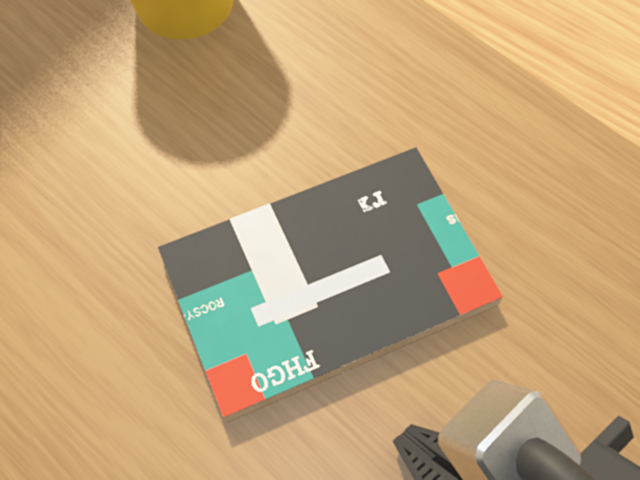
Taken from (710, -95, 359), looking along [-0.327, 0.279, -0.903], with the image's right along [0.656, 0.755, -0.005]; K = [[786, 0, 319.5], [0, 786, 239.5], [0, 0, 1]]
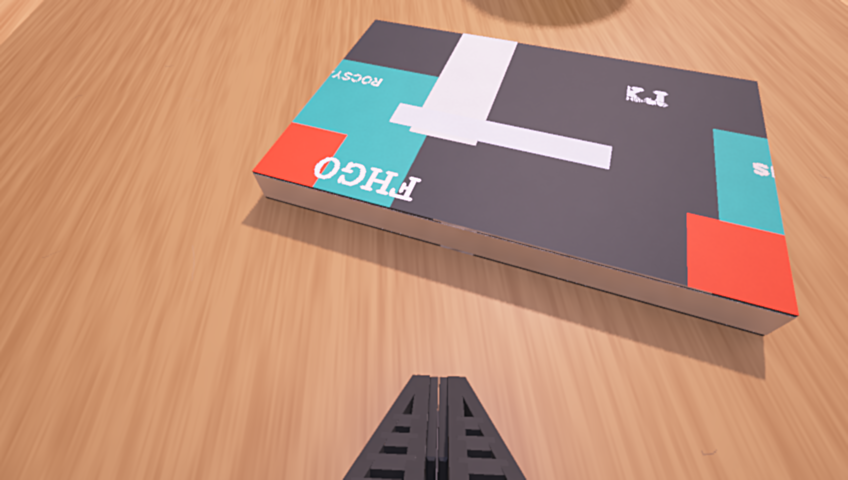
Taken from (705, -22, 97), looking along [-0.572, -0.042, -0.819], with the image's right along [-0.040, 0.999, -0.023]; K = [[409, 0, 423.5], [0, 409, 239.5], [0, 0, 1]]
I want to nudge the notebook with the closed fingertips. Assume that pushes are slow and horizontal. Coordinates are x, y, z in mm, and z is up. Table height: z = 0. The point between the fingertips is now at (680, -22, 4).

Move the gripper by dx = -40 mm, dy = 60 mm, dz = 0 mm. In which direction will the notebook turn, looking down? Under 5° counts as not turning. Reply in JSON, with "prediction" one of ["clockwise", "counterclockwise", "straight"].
{"prediction": "counterclockwise"}
